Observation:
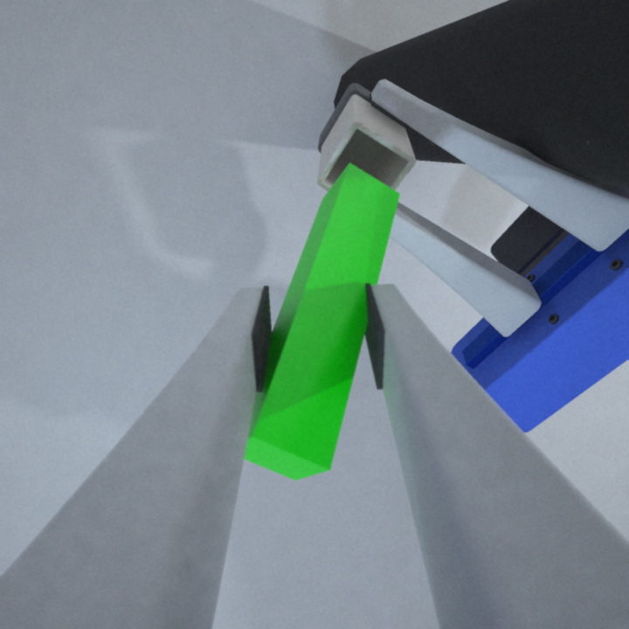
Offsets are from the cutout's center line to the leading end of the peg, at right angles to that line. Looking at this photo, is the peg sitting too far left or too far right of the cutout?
It's sitting too far left.
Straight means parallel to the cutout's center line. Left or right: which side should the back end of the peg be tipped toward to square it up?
Right
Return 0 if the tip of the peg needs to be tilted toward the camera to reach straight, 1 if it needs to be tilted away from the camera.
1
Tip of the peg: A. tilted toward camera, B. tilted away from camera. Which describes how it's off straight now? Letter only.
A
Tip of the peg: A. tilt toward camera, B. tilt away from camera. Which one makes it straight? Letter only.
B
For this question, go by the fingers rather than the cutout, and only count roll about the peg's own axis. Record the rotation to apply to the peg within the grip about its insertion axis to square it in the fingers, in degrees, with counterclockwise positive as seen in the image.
+28°
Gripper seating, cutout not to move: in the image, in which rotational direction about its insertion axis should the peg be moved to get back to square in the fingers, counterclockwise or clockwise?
Counterclockwise
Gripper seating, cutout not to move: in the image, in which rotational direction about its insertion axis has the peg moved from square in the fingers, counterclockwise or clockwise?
Clockwise
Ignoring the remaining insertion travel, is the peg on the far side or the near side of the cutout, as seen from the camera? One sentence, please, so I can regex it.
It is on the far side.
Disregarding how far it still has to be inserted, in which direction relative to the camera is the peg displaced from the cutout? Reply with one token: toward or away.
away
